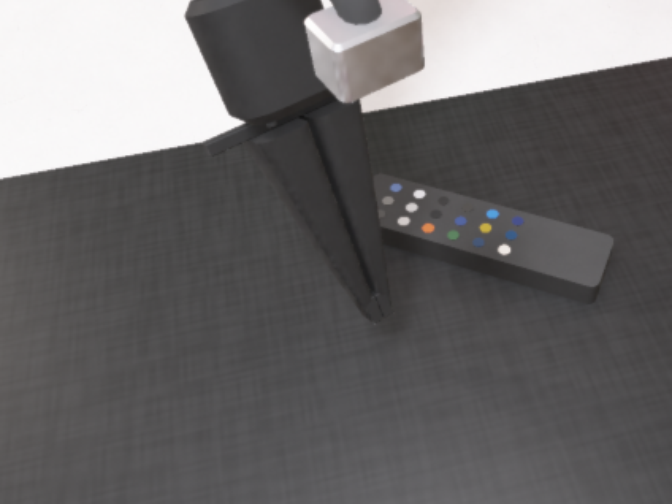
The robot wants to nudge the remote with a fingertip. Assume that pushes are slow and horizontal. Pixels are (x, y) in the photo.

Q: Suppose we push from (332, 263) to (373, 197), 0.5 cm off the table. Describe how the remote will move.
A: It slides, and turns clockwise by about 20° (seen from above).

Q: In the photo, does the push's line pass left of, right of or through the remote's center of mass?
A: Left of it

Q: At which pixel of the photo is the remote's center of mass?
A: (479, 235)

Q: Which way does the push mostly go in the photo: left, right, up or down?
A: up
